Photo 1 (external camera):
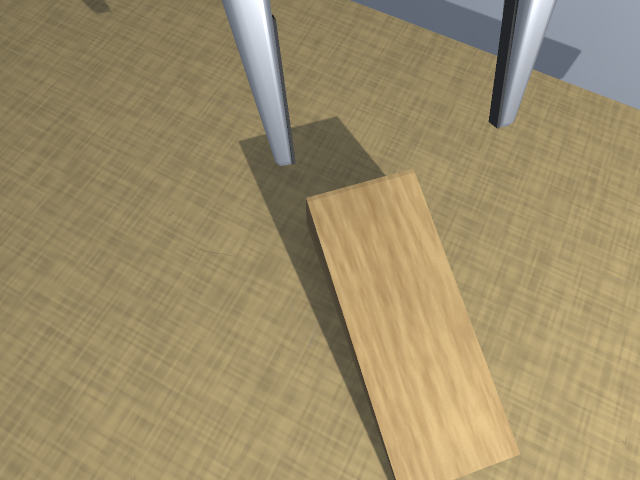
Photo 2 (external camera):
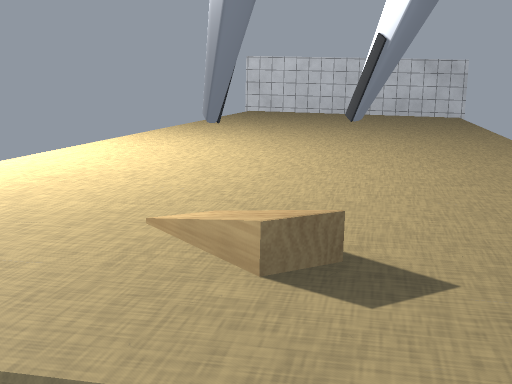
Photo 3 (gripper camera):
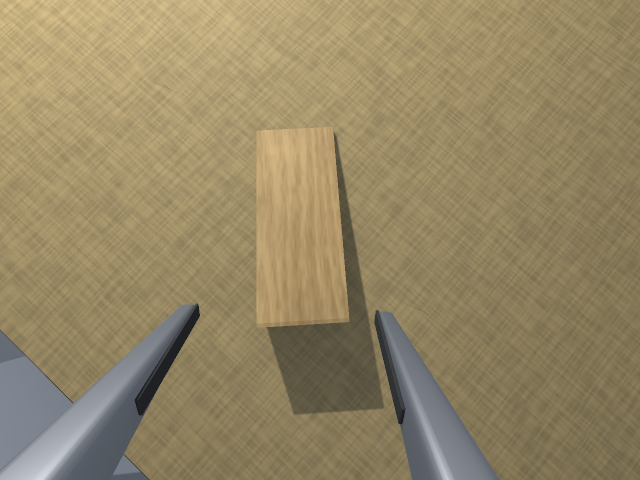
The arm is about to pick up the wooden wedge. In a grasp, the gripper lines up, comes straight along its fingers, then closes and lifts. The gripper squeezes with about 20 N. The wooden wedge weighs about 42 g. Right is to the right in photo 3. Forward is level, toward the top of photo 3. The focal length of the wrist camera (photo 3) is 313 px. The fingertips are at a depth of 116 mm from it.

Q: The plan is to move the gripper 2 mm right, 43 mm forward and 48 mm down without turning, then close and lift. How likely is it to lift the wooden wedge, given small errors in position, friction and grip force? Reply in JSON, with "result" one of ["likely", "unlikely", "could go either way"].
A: {"result": "unlikely"}

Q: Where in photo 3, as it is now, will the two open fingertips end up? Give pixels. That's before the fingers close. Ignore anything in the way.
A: (239, 219) and (360, 223)
